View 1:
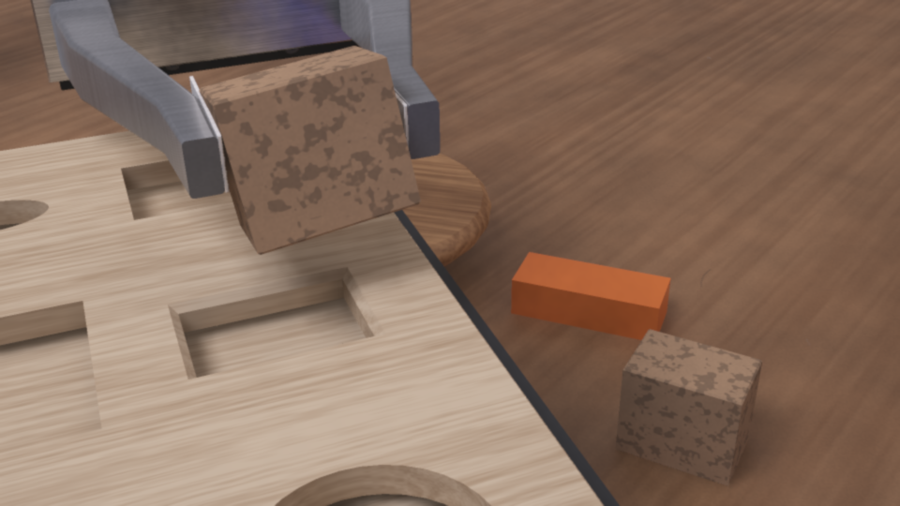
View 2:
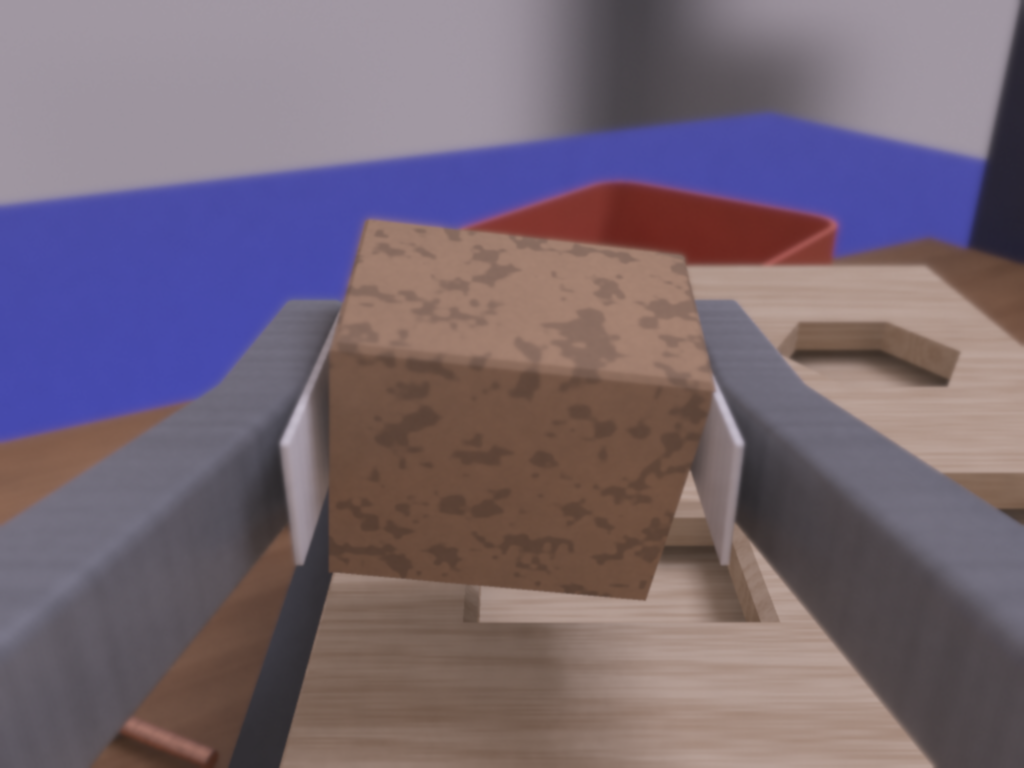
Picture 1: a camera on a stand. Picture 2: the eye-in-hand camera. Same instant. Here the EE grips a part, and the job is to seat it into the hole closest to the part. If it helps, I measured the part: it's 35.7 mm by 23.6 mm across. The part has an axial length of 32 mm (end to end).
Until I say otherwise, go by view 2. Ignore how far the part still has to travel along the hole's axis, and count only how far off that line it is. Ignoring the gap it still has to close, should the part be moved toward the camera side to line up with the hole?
No
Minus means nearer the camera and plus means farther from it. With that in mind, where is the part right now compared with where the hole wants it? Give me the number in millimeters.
-12.8 mm
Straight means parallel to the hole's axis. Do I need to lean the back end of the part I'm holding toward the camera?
No.
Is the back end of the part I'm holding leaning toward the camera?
Yes.
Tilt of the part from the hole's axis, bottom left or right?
left
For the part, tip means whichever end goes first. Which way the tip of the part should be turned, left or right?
It should be turned to the right.
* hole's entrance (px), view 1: (274, 318)
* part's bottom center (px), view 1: (328, 216)
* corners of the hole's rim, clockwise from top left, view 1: (177, 307), (341, 272), (375, 330), (195, 372)
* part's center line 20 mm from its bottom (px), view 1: (304, 128)
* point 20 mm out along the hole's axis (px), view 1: (263, 236)
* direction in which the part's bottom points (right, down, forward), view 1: [0.21, 0.91, 0.35]
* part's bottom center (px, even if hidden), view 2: (491, 512)
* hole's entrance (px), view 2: (611, 556)
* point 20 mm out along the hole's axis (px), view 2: (618, 430)
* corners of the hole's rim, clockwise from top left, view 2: (482, 507), (724, 507), (763, 613), (477, 613)
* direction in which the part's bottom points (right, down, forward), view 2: [-0.12, 0.77, 0.63]
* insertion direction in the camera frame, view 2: [0.00, 0.90, 0.43]
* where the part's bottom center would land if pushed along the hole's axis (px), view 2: (492, 611)
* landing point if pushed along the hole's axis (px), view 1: (333, 275)
